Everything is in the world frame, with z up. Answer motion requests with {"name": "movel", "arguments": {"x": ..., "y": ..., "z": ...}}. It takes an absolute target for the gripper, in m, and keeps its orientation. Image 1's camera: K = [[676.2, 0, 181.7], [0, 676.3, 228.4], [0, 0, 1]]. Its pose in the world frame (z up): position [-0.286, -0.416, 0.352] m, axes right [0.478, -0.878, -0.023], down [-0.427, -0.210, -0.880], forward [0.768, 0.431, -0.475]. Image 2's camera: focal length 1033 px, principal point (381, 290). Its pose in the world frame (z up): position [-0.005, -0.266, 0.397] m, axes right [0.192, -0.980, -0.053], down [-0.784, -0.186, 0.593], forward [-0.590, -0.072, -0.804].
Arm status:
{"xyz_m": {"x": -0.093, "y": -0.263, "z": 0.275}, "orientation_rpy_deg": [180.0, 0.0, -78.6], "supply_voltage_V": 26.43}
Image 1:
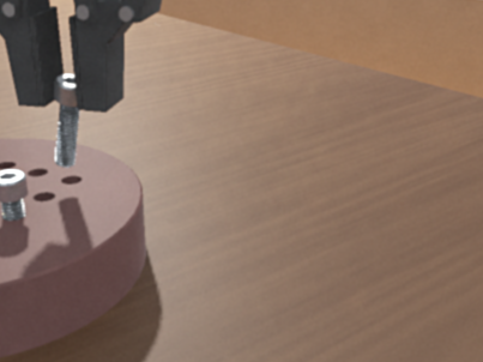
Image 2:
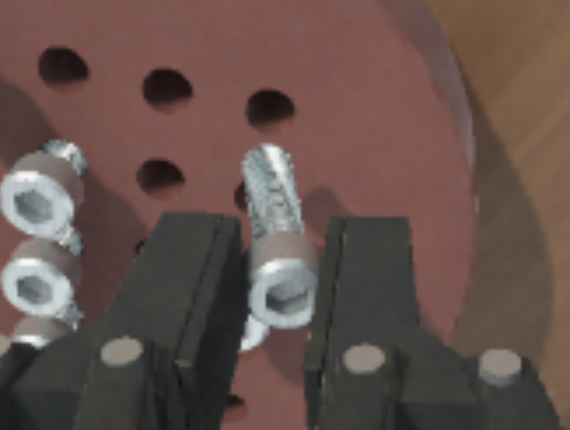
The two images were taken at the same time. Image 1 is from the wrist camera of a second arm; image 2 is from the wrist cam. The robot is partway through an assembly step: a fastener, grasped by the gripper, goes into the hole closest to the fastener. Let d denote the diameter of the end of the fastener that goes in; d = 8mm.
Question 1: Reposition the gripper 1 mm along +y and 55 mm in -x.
{"name": "movel", "arguments": {"x": -0.148, "y": -0.262, "z": 0.275}}
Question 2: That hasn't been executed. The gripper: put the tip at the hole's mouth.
{"name": "movel", "arguments": {"x": -0.089, "y": -0.262, "z": 0.266}}
